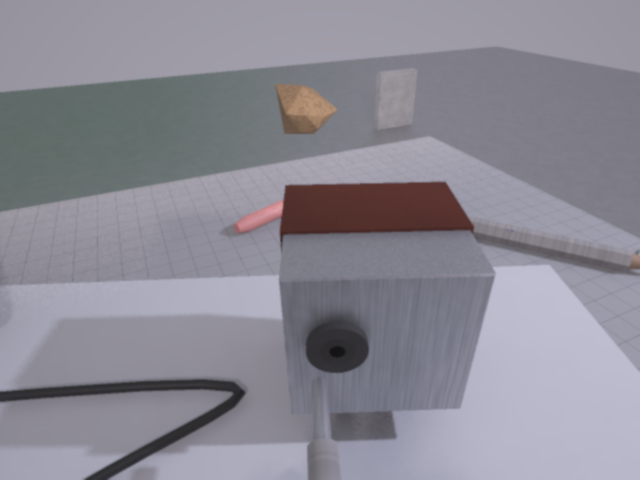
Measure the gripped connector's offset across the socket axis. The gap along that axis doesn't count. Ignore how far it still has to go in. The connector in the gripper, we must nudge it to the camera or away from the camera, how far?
To the camera, 6 mm.
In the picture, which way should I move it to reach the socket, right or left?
right
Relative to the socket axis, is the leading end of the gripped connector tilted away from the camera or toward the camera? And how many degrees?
Toward, 1°
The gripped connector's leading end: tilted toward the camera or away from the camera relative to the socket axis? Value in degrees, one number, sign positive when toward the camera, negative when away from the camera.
1
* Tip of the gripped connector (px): (319, 380)
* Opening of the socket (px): (337, 351)
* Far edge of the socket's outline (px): (337, 357)
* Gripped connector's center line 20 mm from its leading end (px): (323, 456)
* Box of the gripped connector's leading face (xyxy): [313, 376, 324, 383]
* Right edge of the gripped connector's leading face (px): (324, 379)
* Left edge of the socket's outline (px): (328, 352)
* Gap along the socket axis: 4 mm
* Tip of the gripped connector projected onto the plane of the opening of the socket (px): (319, 368)
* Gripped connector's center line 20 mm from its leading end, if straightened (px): (320, 455)
